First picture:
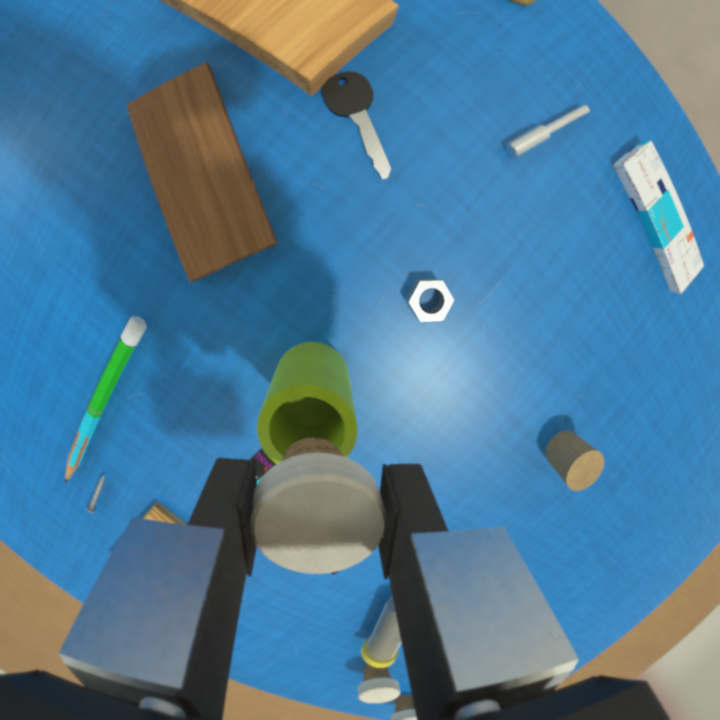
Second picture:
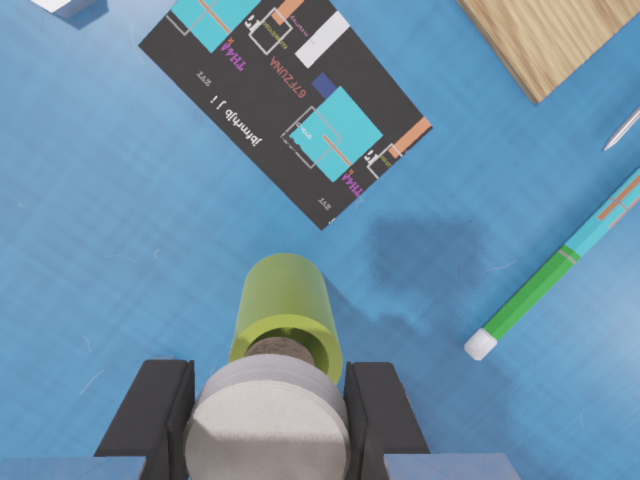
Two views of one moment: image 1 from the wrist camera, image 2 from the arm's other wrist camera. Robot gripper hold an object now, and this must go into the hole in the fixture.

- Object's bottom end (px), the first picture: [313, 464]
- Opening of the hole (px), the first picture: [306, 432]
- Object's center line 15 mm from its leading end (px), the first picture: [315, 495]
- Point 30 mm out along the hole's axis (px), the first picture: [302, 489]
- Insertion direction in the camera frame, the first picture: [-0.08, -0.30, 0.95]
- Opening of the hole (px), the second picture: [286, 365]
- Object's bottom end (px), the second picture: [278, 369]
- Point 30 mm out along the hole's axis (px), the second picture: [287, 446]
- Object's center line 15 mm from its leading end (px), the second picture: [272, 408]
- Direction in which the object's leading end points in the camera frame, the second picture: [-0.01, -0.28, 0.96]
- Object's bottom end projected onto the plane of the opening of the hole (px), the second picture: [278, 348]
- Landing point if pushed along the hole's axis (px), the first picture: [313, 447]
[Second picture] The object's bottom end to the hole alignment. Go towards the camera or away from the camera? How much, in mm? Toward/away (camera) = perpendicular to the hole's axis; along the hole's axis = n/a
6 mm away
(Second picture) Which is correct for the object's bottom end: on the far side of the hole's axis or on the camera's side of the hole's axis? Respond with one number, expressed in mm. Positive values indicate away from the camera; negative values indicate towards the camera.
-6
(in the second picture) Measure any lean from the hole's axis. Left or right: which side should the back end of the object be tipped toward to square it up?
Right
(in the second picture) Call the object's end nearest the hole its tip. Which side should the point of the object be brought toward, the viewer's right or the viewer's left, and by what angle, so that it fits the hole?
The viewer's left, 4°
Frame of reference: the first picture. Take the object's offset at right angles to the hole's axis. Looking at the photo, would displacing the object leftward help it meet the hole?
Yes
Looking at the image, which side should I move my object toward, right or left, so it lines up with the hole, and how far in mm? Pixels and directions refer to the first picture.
Left, 2 mm
